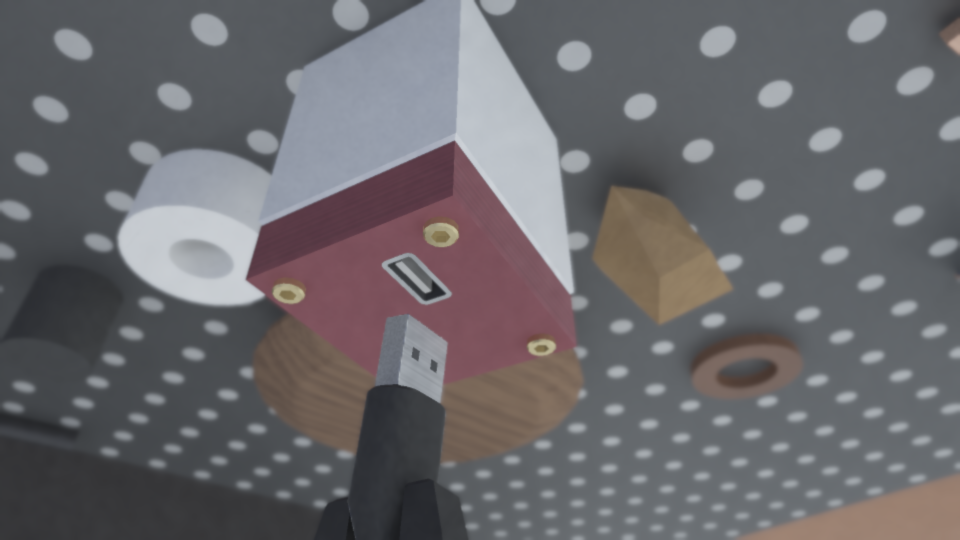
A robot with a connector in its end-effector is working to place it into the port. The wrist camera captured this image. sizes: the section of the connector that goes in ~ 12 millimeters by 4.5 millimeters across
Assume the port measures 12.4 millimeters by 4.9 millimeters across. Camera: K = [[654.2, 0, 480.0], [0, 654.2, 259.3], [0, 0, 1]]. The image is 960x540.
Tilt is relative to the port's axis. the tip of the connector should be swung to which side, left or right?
left
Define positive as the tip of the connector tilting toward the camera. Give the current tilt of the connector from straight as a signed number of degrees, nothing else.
10
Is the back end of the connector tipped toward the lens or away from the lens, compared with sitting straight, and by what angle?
Away from the lens, 10°
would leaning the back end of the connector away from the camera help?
no
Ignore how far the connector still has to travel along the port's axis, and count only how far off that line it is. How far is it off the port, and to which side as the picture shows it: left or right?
0.7 mm to the right
